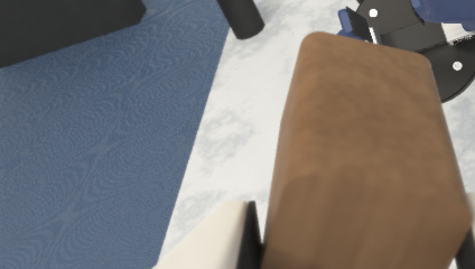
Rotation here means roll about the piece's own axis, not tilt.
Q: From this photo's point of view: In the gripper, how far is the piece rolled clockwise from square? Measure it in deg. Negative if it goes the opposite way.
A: 16.9
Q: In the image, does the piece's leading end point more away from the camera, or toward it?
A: away
